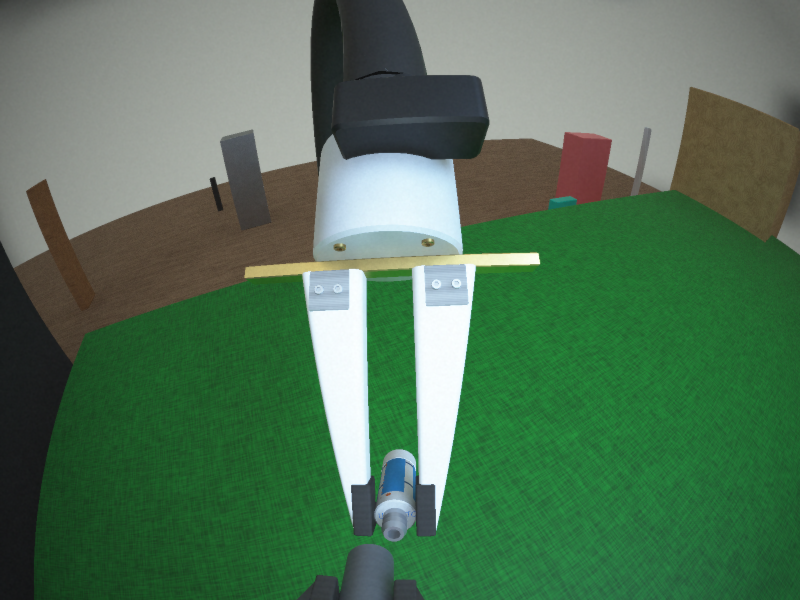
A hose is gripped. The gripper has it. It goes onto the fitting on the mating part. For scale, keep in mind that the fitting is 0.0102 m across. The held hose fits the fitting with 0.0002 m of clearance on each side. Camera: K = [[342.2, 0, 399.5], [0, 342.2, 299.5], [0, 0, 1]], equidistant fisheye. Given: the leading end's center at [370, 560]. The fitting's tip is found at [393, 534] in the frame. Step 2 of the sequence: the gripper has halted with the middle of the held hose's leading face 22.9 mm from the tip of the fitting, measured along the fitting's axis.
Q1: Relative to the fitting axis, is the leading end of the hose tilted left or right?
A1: left

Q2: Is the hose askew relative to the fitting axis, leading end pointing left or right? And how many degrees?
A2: left, 2 degrees

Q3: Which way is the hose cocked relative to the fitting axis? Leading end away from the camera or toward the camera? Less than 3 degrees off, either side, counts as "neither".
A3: away

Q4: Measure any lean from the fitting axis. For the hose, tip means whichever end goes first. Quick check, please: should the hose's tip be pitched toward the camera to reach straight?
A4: Yes

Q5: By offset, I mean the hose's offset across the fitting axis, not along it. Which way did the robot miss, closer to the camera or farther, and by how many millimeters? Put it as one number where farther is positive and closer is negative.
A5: -5 mm

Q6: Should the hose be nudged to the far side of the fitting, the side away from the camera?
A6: Yes
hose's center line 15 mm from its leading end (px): [367, 589]
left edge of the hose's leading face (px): [347, 557]
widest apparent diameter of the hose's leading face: 47 px
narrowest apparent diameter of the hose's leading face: 33 px
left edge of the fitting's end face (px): [383, 533]
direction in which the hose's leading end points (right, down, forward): [-0.02, 0.08, 1.00]
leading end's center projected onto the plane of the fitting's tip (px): [376, 521]
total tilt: 5 degrees
